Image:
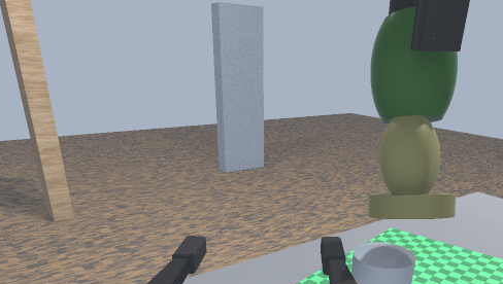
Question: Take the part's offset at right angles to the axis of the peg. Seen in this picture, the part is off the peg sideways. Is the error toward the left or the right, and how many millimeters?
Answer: Toward the right, 7.9 mm
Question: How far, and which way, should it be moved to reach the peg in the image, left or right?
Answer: 7.9 mm left
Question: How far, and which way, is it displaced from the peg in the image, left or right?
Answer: 7.9 mm right
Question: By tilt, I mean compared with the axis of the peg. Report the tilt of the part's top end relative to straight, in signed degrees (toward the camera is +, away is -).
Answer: -16°
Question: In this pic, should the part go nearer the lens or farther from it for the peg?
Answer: Nearer
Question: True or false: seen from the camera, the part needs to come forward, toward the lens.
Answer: True
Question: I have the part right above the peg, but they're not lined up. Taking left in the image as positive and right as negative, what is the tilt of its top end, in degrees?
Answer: 7°
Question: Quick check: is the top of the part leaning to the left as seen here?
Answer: Yes.
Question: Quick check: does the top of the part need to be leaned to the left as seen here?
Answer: No.
